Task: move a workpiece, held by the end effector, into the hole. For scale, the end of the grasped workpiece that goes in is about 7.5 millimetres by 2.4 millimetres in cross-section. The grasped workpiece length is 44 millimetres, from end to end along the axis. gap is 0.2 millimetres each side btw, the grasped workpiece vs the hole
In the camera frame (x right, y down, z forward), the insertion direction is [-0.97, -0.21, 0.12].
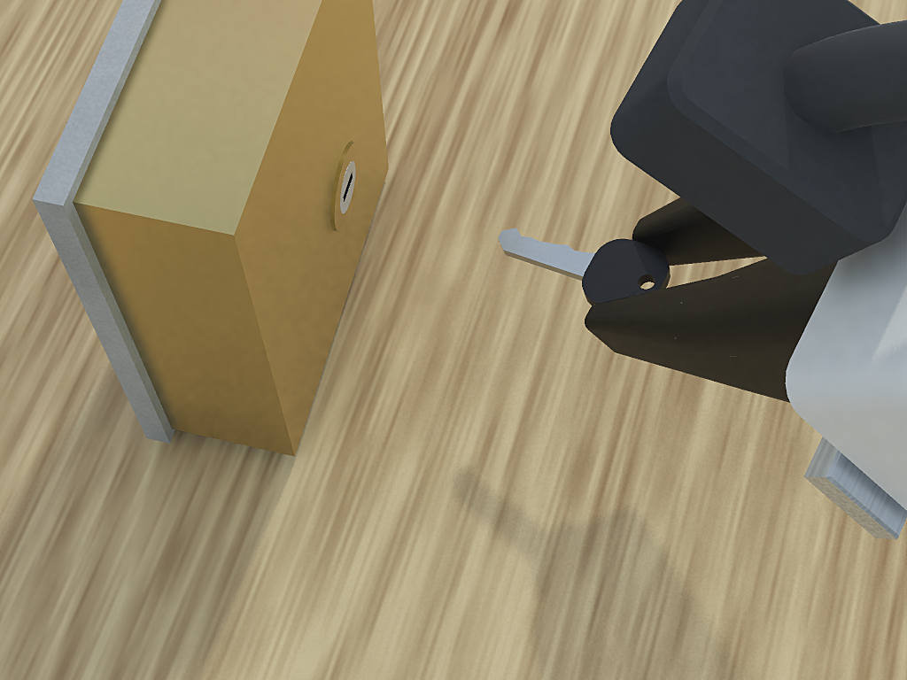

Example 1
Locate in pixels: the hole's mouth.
x=347, y=187

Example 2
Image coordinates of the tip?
x=501, y=236

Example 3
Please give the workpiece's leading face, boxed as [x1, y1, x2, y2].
[497, 230, 504, 243]

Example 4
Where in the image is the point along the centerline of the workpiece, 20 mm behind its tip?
x=572, y=260

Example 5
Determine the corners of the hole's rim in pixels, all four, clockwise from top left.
x=351, y=171, x=352, y=177, x=343, y=203, x=343, y=196

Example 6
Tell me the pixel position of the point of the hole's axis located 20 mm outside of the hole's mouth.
x=424, y=202

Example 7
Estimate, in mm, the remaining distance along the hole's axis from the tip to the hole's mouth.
40.9 mm

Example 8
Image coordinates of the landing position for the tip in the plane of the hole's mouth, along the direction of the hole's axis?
x=341, y=204

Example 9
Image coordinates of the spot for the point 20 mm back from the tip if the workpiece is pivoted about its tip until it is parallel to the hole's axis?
x=580, y=252

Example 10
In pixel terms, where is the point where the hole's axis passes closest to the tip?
x=505, y=218

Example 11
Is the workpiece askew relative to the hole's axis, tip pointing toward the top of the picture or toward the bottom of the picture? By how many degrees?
6 degrees up

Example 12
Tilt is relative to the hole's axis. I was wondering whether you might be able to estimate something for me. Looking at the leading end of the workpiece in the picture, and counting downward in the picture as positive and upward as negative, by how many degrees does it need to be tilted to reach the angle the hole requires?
+6°

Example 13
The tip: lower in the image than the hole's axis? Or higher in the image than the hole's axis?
lower

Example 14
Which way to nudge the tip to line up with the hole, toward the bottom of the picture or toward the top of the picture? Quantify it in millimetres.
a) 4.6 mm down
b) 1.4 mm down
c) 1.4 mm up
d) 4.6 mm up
d

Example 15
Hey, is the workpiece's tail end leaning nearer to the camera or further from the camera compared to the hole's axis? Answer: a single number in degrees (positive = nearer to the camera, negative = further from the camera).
19

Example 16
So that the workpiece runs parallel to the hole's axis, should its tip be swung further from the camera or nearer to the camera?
nearer

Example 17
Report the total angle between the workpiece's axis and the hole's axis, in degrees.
20
